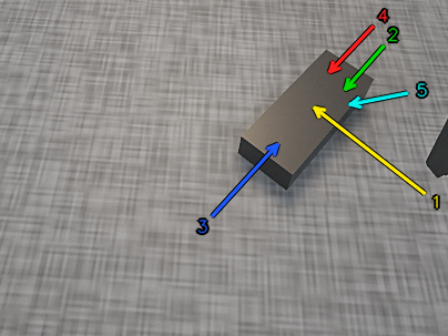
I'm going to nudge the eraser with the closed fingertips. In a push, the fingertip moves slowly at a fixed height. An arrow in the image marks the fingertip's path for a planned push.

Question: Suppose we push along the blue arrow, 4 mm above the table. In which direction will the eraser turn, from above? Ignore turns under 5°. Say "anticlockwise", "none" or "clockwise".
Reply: none
